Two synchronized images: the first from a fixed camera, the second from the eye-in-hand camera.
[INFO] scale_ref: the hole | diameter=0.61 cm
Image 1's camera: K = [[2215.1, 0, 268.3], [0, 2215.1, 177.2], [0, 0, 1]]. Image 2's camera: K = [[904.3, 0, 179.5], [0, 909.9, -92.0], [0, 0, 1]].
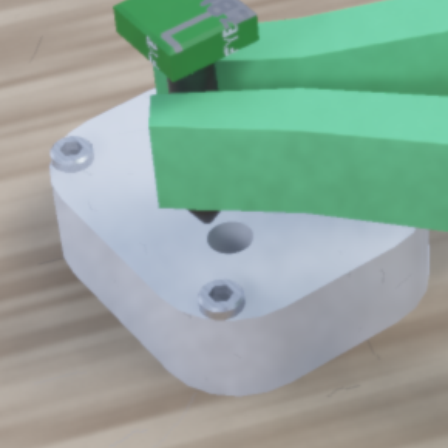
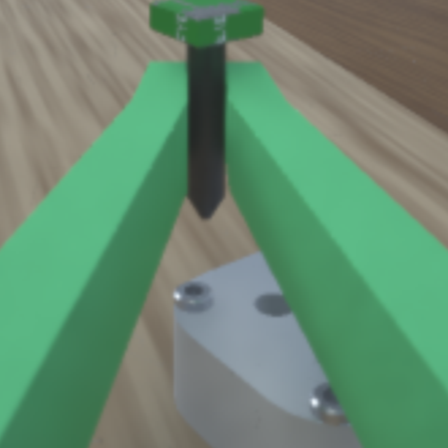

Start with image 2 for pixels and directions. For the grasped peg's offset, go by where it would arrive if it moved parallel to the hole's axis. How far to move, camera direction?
1.0 mm toward the camera.

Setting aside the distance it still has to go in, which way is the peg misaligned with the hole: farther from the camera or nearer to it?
Farther

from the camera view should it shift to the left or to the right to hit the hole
to the right
